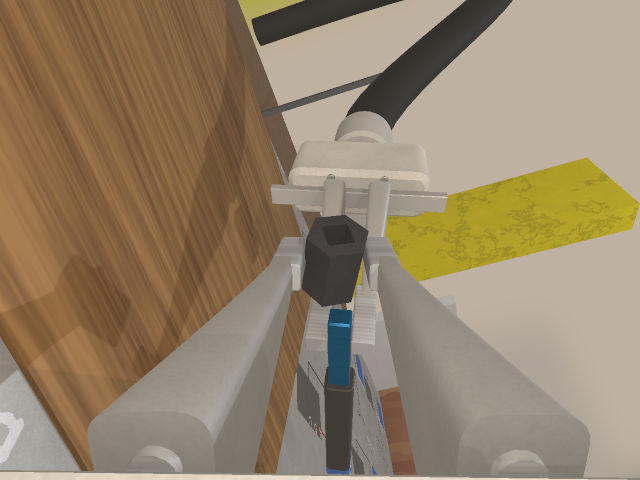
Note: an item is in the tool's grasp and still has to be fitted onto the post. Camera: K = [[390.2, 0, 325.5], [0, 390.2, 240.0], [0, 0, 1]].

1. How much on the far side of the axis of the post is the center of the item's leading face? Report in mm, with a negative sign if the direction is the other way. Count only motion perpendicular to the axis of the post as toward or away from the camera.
5.5
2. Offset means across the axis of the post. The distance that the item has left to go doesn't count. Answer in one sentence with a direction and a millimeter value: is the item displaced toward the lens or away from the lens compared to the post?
It is displaced 5.5 mm away from the lens.
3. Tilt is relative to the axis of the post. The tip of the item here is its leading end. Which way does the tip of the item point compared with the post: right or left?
Left
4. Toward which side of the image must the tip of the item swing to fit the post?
Right
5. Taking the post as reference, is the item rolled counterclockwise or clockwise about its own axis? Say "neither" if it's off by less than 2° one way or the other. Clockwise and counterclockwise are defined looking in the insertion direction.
Counterclockwise
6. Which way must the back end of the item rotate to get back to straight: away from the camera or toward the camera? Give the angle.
Away from the camera, 8°
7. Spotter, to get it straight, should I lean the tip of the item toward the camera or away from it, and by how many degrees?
Toward the camera, 8°
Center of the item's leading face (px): (329, 285)
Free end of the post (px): (340, 316)
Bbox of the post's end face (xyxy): [329, 308, 350, 324]
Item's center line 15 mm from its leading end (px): (334, 259)
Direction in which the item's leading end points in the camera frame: [-0.10, 0.72, 0.69]
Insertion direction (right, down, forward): [0.01, 0.81, 0.58]
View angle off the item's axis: 40°
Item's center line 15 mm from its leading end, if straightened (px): (329, 255)
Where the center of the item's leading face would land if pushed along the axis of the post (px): (330, 306)
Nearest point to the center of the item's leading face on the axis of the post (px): (340, 294)
